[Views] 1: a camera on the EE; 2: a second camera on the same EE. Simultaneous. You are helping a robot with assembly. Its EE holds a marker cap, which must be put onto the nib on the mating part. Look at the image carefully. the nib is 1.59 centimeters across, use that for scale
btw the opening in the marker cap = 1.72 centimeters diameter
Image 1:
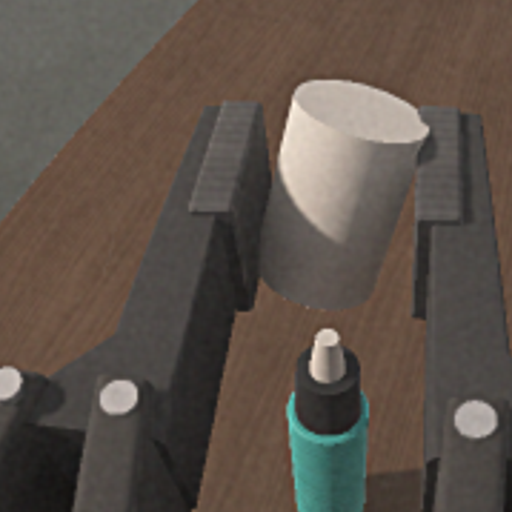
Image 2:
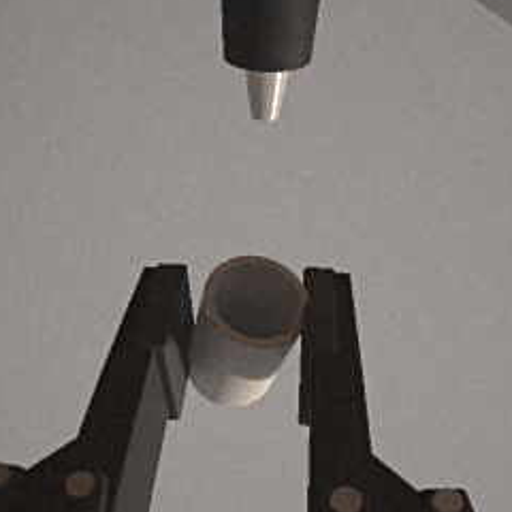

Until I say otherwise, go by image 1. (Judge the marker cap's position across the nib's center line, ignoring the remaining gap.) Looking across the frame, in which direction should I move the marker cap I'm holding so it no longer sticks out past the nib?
To the right.
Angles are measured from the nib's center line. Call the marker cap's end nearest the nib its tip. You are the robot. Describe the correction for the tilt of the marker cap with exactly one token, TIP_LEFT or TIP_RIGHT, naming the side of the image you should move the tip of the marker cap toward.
TIP_RIGHT
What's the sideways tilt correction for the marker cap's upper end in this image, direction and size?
Left, 13.8°
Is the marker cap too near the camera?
Yes
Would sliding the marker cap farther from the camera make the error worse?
No
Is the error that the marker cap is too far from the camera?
No
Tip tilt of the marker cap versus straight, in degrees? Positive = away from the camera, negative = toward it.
-11.9°
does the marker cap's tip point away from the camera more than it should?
no
